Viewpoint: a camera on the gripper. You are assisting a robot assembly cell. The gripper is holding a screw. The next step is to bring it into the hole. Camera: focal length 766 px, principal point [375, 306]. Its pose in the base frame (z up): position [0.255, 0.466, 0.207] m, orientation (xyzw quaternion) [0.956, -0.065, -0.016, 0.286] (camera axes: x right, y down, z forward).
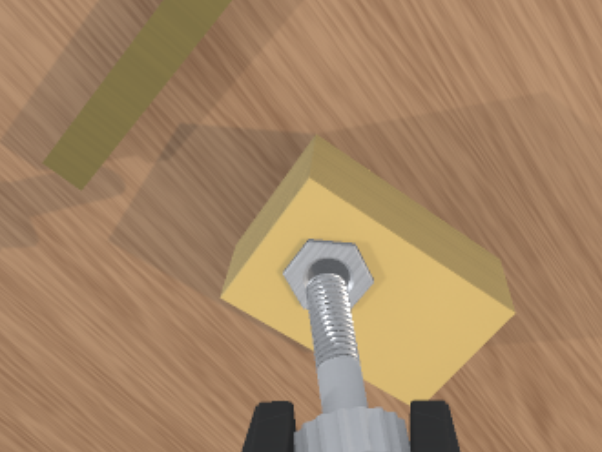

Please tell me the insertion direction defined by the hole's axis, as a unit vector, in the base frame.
[0.00, 0.00, -1.00]

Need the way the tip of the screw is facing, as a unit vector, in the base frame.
[-0.11, 0.34, -0.93]

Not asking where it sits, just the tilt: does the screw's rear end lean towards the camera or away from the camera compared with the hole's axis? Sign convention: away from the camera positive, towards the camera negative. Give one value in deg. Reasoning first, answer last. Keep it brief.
Tip at [325, 285]
30 mm back along its center line: [342, 392]
If it were straight, that would be at [318, 362]
The difference has a component of 34.4 px away from the camera
At about 3.72 px/mm, that's 34.4 / 3.72 = 9.2 mm
Its rear end leans asin(9.2 / 30) = 18° that way, so its tip points towards the camera
=> 18

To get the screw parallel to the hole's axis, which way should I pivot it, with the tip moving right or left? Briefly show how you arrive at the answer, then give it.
Tip at [325, 285]
30 mm back along its center line: [342, 392]
If it were straight, that would be at [318, 362]
The difference has a component of 26.8 px right
At about 4.76 px/mm, that's 26.8 / 4.76 = 5.6 mm
Its rear end leans asin(5.6 / 30) = 11° that way, so its tip points left
=> Right

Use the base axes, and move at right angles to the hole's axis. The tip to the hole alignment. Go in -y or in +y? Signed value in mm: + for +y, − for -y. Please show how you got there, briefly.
Move right ≈ 0.5 mm, along [0.97, -0.24, 0.00]
Move away from the camera ≈ 10.1 mm, along [-0.24, -0.97, 0.00]
y: 0.5 × -0.24 + 10.1 × -0.97 = -9.9 mm
=> -9.9

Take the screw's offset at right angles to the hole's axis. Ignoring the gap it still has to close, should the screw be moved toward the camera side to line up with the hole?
No

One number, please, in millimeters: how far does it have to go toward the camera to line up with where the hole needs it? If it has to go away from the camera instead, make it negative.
-10.1 mm

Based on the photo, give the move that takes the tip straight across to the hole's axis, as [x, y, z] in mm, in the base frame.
[-1.9, -9.9, 0.0]
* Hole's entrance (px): [328, 279]
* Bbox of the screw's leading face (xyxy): [305, 272, 345, 298]
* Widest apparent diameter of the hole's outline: 43 px
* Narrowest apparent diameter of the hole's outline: 36 px
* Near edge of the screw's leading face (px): [328, 272]
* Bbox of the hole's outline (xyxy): [307, 260, 350, 297]
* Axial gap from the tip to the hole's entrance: 19.6 mm
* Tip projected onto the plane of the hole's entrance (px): [329, 246]
